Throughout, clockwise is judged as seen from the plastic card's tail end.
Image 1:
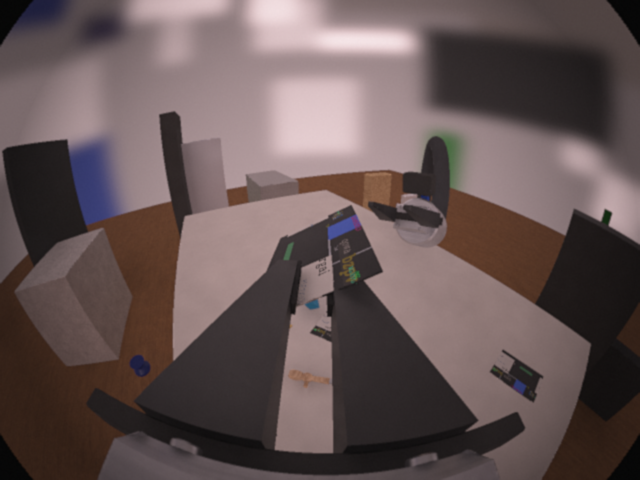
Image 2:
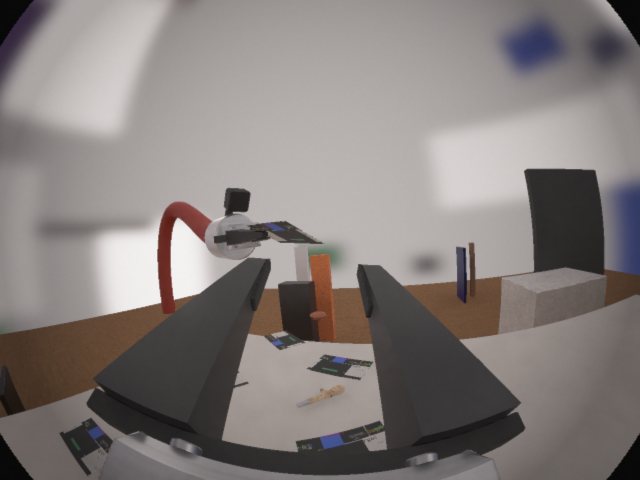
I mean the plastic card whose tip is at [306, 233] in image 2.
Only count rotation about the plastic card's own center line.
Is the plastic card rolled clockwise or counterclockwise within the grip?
counterclockwise
